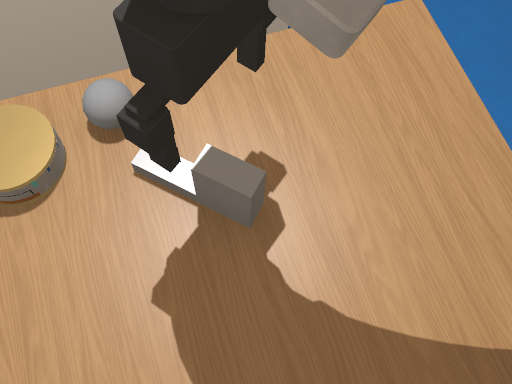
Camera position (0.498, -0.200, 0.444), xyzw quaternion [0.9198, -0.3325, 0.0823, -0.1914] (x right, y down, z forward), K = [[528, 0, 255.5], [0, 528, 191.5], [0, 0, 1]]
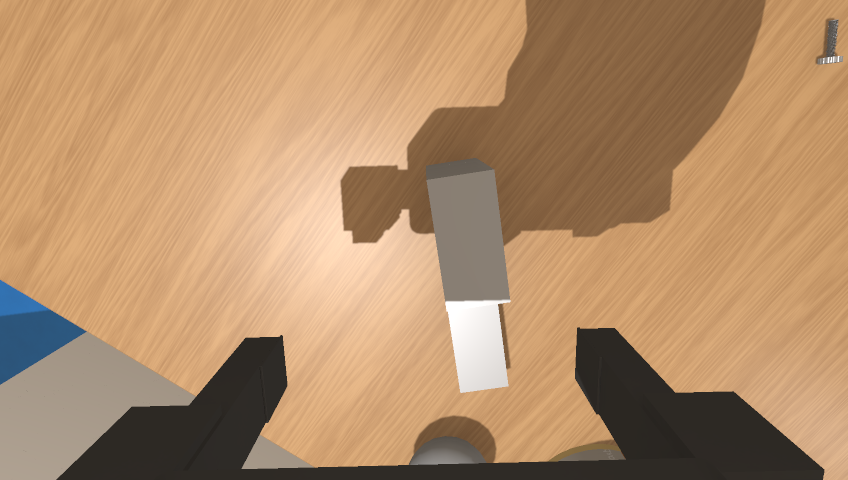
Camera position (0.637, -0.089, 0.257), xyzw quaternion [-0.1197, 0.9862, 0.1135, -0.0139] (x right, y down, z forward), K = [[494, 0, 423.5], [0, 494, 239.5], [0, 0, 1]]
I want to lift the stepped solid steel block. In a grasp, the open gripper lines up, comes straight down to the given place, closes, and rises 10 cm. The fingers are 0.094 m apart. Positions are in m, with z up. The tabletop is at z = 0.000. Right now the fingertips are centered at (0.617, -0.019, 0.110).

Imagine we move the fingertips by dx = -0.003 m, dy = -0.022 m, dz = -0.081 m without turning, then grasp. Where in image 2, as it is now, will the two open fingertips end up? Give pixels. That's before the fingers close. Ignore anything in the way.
(346, 241) and (544, 236)

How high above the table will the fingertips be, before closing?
0.028 m

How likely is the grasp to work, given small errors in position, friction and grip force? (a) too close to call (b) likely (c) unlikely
b

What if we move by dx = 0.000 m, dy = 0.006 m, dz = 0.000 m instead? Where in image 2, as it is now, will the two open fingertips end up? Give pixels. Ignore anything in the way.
(282, 376) and (570, 368)

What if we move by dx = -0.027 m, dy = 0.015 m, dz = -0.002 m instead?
(358, 415) and (637, 407)
